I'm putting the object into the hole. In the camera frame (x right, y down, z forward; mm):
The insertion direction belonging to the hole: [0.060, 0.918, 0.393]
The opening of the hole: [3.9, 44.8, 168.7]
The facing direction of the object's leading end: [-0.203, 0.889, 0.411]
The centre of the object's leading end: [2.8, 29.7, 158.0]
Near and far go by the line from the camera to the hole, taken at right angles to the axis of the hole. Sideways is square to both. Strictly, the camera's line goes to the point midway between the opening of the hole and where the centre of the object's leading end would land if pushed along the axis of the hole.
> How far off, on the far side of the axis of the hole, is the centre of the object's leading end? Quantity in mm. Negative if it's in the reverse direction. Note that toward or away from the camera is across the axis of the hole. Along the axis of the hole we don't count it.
-3.9
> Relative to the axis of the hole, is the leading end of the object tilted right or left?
Left
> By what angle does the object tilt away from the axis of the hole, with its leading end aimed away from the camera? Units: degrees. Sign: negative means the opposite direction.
2
